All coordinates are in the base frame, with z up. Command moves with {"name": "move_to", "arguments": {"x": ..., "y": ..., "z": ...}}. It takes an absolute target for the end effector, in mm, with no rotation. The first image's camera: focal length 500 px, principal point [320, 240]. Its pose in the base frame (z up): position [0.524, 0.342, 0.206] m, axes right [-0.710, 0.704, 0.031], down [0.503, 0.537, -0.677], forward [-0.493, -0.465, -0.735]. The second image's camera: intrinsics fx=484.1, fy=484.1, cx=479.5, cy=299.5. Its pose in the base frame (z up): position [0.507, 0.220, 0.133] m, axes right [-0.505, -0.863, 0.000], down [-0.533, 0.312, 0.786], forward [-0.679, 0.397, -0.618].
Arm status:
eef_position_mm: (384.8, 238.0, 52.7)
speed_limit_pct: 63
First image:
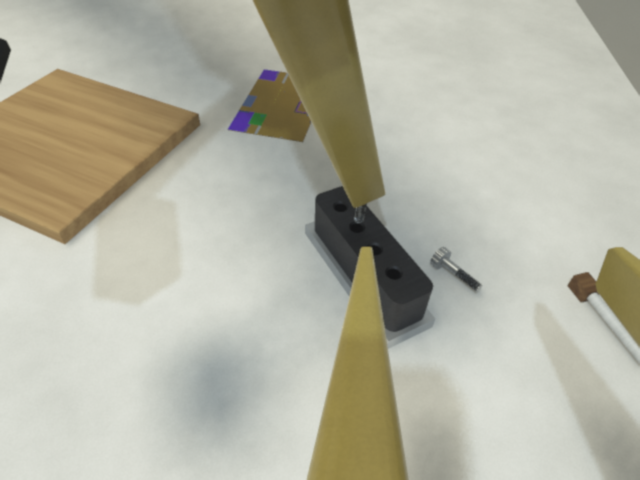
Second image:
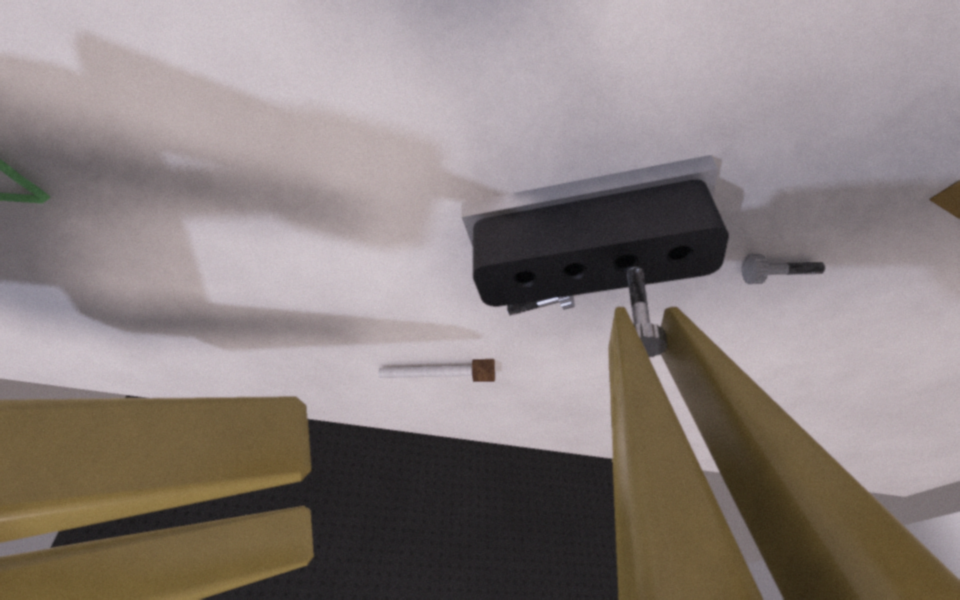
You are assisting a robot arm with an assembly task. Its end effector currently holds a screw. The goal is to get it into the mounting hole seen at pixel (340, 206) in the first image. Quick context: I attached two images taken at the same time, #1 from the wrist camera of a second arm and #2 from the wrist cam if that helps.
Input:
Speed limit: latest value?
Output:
63%
